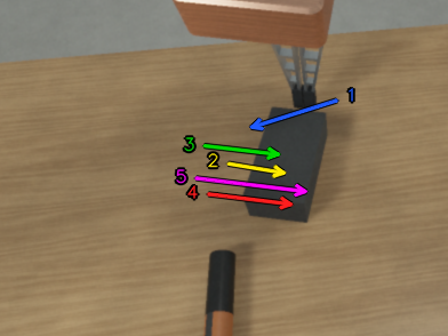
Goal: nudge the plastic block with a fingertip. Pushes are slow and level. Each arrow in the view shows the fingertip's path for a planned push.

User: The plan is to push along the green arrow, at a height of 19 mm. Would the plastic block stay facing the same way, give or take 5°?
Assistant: Yes
